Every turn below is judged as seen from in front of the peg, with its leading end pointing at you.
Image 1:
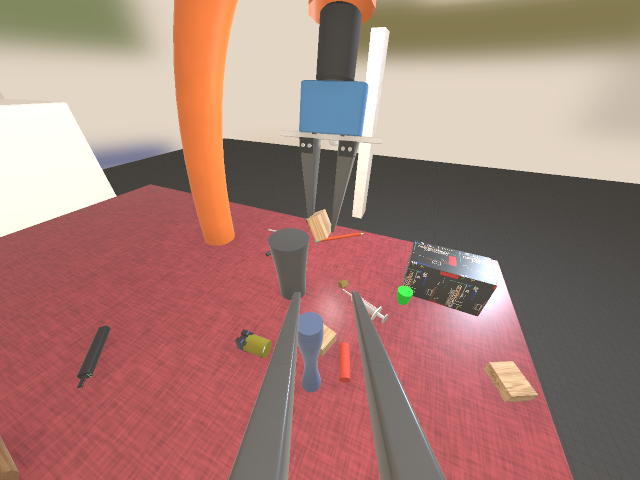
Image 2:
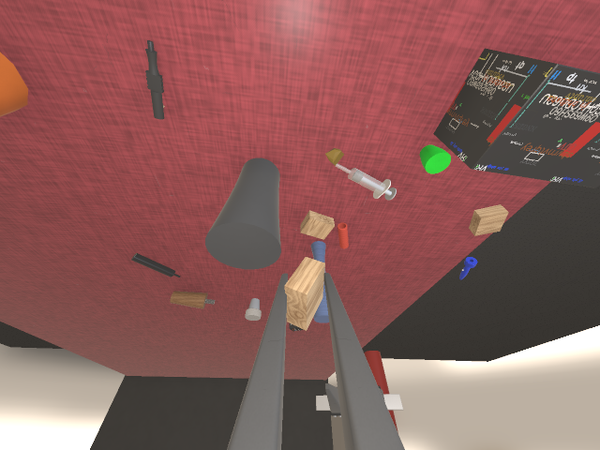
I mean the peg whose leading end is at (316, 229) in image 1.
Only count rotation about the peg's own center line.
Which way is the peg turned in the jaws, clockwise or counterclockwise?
Counterclockwise

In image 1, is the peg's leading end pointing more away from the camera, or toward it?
Toward

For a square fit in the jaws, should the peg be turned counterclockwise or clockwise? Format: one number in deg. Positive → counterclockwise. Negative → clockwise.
-27
